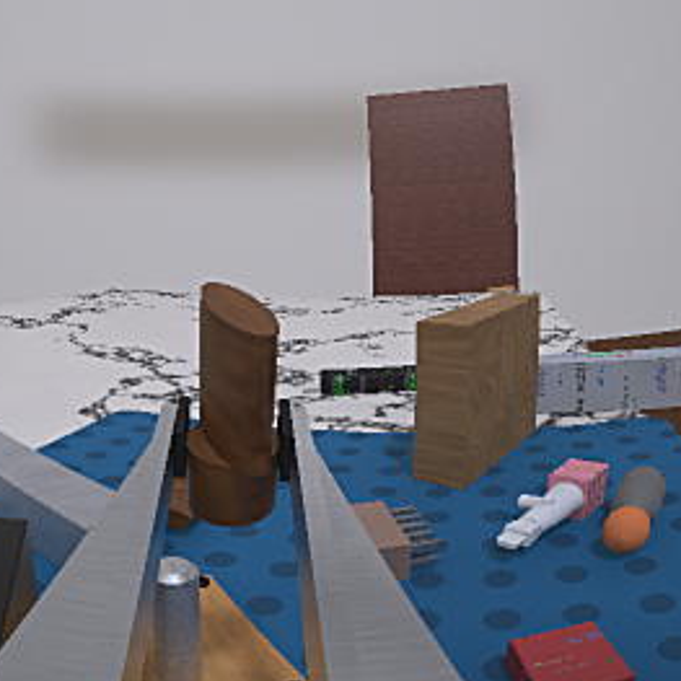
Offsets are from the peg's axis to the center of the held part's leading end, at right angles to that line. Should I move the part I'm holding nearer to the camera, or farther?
I should move it farther.
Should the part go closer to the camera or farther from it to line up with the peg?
Farther
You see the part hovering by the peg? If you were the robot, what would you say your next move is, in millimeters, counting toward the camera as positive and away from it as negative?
-13.6 mm
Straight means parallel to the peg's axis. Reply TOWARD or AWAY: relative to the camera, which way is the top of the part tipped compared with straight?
TOWARD
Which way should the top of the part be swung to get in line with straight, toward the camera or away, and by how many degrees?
Away from the camera, 15°
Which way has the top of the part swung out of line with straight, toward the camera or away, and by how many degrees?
Toward the camera, 15°
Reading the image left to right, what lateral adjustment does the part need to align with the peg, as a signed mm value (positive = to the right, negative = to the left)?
-15.1 mm
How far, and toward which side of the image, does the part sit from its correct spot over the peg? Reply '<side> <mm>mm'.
right 15.1mm
